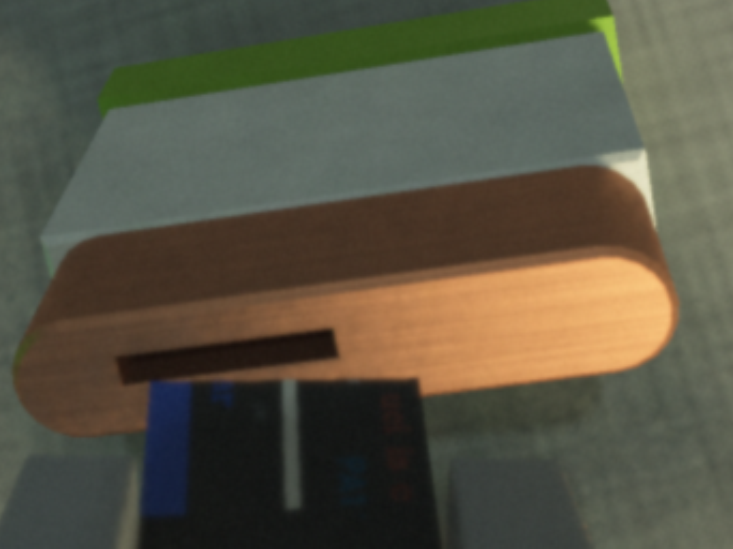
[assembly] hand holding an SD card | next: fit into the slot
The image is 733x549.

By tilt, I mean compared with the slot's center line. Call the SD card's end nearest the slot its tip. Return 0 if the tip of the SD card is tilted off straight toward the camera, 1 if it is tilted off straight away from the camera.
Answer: 0

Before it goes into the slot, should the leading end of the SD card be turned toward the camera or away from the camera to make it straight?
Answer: away

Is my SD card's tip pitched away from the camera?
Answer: No.

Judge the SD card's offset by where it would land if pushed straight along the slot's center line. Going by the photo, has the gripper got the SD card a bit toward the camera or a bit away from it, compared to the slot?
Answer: A bit toward the camera, 19.6 mm.

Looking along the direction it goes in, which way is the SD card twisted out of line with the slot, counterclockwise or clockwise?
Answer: It's twisted 12° clockwise out of line.

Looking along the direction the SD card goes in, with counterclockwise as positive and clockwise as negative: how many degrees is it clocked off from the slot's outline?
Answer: -12°

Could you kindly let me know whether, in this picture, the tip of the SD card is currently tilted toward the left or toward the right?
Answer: The tip is tilted toward the left.

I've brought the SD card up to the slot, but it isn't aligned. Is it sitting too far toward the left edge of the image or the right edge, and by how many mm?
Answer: The right edge, 6.4 mm
